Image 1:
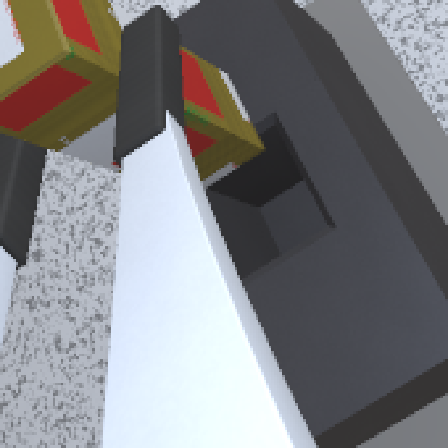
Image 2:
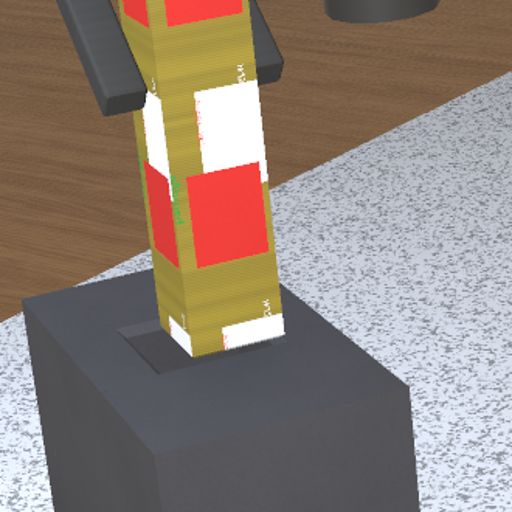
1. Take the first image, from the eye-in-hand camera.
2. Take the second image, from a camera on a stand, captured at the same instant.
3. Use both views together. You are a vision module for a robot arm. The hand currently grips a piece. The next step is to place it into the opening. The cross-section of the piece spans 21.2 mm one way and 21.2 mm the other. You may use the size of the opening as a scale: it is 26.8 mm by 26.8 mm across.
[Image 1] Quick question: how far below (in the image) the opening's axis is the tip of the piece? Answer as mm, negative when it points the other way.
-10.5
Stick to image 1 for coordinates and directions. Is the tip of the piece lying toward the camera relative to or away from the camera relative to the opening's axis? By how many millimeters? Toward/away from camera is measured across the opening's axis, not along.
12.8 mm away
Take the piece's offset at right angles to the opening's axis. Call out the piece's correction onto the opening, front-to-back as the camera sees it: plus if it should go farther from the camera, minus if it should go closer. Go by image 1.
-12.8 mm
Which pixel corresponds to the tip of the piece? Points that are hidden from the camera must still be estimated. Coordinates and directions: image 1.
(210, 134)
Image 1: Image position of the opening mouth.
(250, 201)
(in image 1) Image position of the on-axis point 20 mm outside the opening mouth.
(215, 188)
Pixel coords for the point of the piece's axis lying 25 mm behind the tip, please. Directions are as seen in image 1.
(163, 112)
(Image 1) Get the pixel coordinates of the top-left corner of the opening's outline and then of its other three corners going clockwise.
(183, 180), (271, 122), (325, 224), (228, 285)
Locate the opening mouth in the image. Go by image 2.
(199, 335)
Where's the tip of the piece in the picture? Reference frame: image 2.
(222, 332)
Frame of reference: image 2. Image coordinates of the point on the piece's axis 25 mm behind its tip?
(209, 225)
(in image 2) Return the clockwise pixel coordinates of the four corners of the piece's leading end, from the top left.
(164, 328), (247, 307), (280, 336), (194, 358)
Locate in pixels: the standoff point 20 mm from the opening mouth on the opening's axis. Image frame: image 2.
(189, 253)
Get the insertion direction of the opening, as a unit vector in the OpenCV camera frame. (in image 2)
[0.09, 0.94, 0.34]
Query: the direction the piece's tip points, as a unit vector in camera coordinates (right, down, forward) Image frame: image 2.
[0.09, 0.94, 0.34]
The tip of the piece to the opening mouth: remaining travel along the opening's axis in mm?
6.6 mm
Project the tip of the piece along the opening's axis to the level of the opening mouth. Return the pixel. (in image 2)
(225, 359)
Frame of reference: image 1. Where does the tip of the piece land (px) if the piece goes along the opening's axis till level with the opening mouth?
(222, 140)
